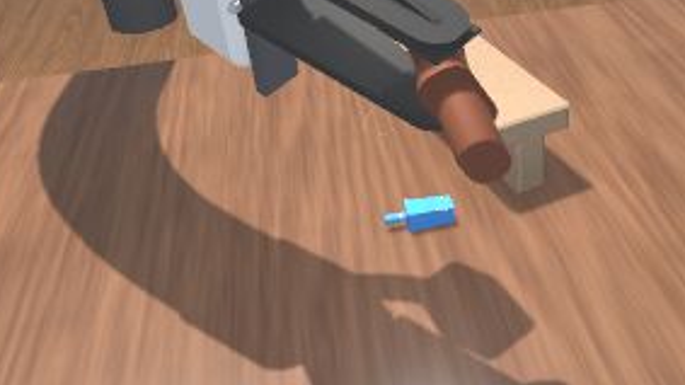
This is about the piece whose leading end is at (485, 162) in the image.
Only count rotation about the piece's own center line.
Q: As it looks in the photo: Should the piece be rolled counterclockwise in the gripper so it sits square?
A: no
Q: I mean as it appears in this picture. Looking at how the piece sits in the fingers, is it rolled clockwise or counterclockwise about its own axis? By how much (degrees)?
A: counterclockwise, 28.6°
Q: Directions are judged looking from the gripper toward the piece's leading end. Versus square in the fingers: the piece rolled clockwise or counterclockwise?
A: clockwise
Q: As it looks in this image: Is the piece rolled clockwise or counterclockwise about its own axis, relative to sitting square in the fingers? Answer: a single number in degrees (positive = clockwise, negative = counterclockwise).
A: -28.6
